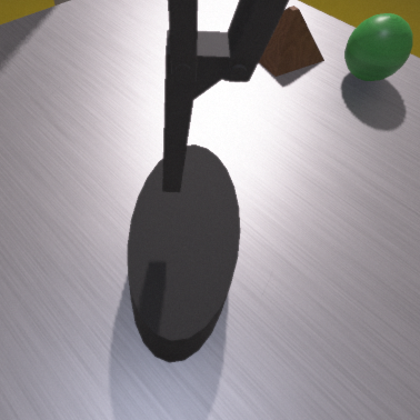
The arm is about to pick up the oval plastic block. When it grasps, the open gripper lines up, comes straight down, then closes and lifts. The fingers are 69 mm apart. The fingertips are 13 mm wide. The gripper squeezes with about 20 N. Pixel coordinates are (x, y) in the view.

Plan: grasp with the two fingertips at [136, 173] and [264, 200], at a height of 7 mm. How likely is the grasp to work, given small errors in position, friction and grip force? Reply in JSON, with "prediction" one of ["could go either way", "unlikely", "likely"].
{"prediction": "could go either way"}
